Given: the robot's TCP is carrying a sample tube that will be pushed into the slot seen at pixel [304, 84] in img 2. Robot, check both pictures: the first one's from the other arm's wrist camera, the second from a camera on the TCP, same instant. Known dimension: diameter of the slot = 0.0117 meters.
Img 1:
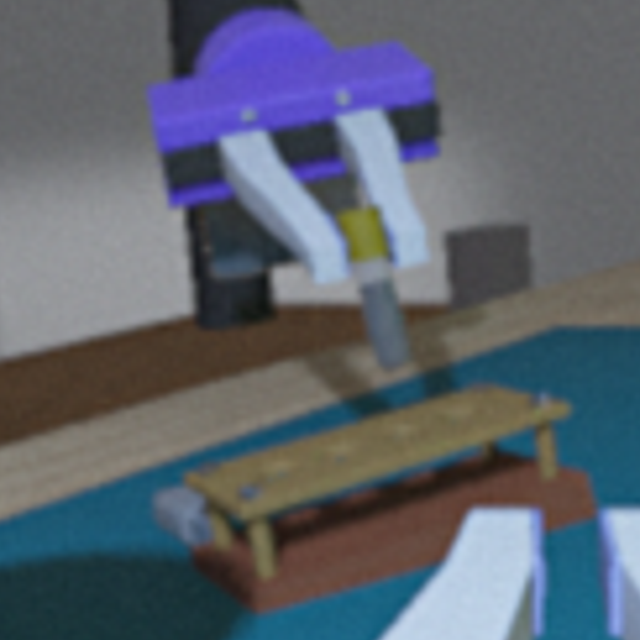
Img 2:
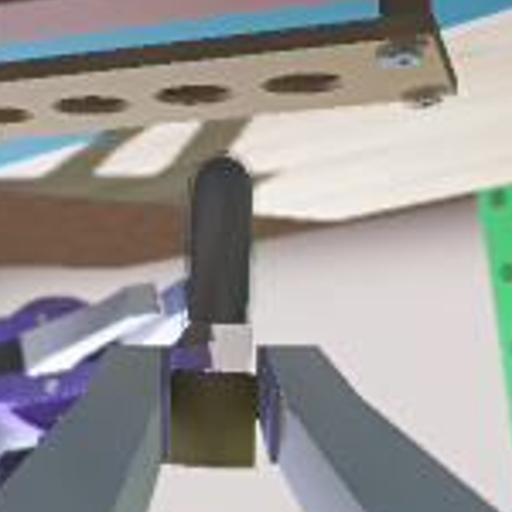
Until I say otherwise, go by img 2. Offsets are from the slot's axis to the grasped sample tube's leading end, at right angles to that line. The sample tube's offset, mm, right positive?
-12.9 mm

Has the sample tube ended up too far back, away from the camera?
No

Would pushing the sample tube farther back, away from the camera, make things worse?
No

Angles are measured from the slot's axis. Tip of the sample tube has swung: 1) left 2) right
2

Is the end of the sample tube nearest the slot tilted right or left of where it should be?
right
